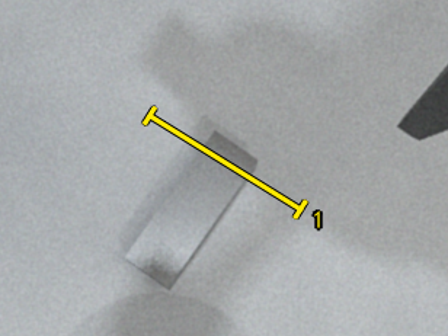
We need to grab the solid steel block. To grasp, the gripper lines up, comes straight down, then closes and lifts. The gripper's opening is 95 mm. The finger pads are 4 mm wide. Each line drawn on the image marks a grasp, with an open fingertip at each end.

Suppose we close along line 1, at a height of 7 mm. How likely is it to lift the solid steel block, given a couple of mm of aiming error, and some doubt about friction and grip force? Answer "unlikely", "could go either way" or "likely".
likely
